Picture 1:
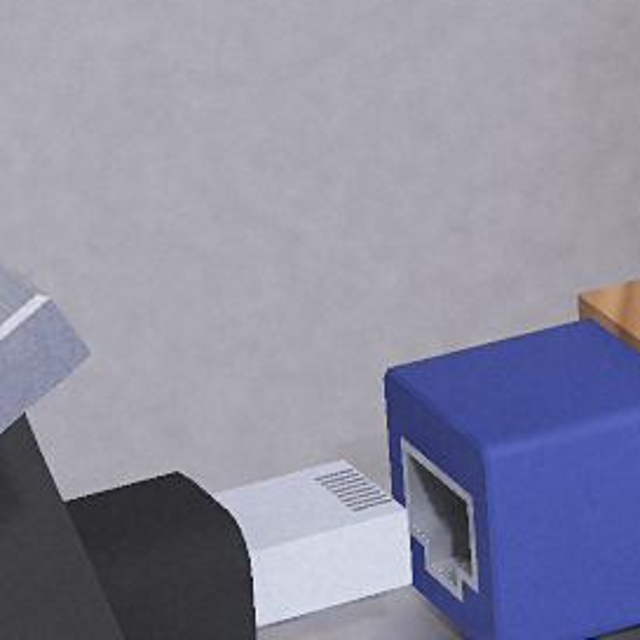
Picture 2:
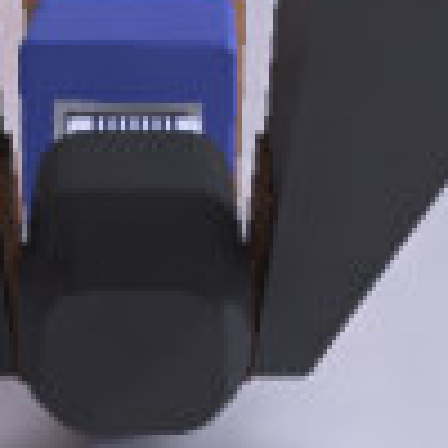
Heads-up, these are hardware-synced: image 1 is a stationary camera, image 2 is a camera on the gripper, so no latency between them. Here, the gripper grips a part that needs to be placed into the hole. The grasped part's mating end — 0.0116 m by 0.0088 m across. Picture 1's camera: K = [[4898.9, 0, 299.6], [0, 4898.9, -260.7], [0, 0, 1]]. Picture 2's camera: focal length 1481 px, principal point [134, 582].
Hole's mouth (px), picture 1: [439, 514]
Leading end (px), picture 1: [379, 520]
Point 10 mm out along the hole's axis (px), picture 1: [330, 542]
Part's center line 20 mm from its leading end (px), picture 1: [159, 580]
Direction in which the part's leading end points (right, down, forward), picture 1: [0.90, -0.18, 0.40]
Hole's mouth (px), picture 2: [127, 149]
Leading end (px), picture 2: [134, 154]
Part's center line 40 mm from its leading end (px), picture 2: [134, 330]
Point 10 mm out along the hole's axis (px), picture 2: [123, 183]
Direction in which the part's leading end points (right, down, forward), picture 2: [0.00, -0.54, 0.84]
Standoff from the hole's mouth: 5.8 mm
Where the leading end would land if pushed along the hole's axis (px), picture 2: [136, 135]
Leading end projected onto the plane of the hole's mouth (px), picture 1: [442, 503]
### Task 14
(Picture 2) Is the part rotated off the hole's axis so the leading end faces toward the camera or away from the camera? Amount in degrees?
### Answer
Away, 1°
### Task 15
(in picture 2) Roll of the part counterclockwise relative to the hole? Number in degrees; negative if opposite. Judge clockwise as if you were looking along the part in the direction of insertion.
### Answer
0
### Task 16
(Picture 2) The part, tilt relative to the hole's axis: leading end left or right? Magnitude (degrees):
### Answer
Left, 2°
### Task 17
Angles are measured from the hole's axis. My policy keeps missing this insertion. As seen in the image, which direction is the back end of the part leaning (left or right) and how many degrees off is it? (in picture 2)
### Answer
Right, 2 degrees
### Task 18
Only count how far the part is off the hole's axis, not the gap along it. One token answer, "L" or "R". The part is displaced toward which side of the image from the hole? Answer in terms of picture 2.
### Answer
R
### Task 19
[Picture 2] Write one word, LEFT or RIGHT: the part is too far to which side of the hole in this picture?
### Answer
RIGHT
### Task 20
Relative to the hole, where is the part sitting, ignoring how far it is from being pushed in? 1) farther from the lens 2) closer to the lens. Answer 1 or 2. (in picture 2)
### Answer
2
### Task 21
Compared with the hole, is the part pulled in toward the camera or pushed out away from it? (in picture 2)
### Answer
Pulled in
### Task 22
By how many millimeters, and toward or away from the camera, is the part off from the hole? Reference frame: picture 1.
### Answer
1.3 mm toward the camera.
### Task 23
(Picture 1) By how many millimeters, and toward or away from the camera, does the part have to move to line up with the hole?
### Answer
1.3 mm away from the camera.
